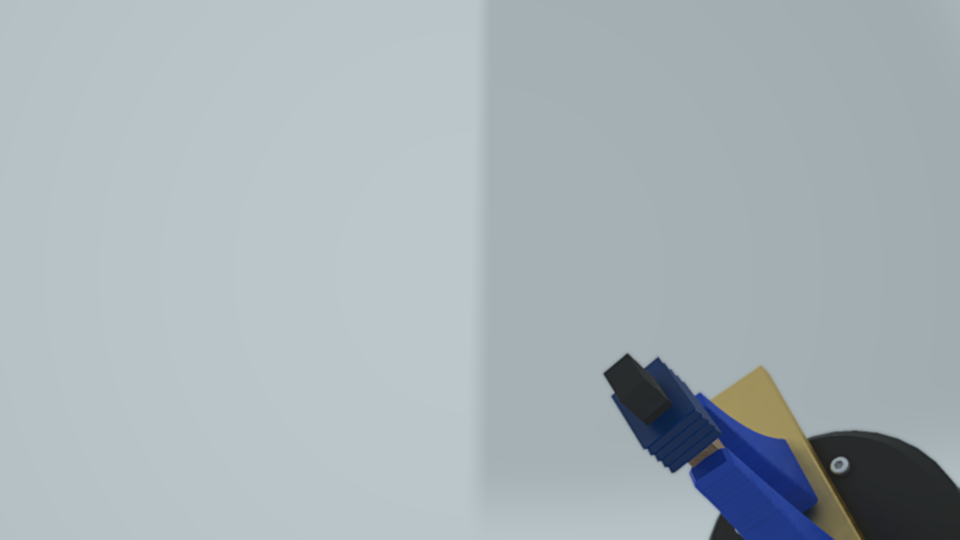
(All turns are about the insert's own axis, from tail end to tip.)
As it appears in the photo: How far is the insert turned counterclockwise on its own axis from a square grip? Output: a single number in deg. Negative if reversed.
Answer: 8
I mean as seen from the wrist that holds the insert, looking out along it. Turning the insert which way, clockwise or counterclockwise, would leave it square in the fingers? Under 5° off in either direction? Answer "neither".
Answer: Counterclockwise
